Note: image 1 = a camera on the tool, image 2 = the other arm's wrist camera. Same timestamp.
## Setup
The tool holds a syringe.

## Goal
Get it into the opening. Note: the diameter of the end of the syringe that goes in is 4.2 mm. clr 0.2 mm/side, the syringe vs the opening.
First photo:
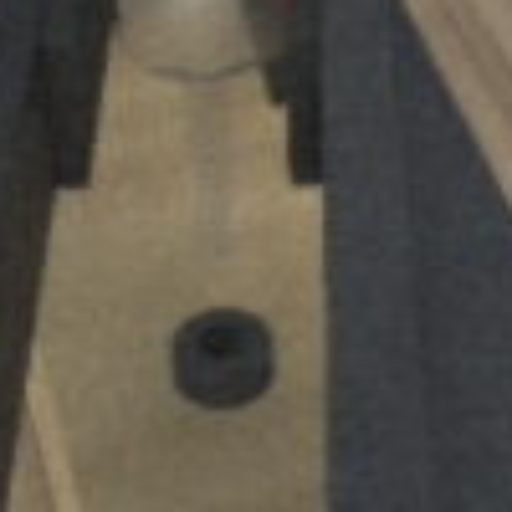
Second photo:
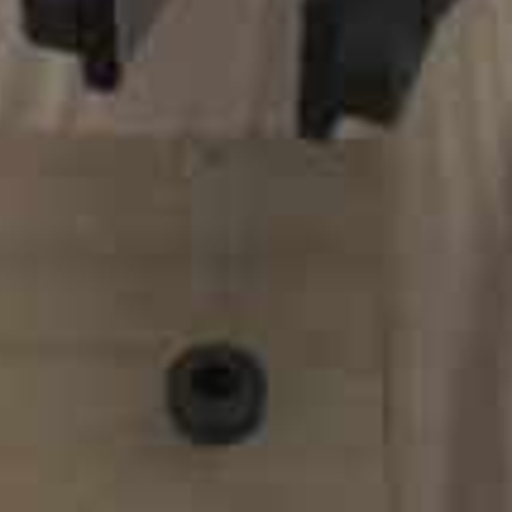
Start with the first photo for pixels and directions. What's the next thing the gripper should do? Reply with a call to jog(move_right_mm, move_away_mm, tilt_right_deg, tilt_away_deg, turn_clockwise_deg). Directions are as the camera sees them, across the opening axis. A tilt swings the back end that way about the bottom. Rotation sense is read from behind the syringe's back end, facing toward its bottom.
jog(0.0, 0.1, 0, 0, 0)
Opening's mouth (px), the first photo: (222, 340)
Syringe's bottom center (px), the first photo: (216, 247)
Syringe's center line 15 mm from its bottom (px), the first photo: (208, 112)
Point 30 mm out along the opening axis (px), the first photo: (206, 75)
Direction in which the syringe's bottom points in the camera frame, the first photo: [0.01, 0.83, 0.56]
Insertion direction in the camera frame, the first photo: [0.01, 0.83, 0.56]
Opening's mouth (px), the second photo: (216, 379)
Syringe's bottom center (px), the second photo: (215, 302)
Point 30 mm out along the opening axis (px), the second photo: (214, 150)
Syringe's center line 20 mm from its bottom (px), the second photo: (215, 137)
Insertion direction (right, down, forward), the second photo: [-0.03, 0.69, 0.73]
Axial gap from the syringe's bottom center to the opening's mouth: 11 mm
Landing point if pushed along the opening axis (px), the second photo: (216, 379)
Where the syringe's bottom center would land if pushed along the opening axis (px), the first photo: (221, 340)
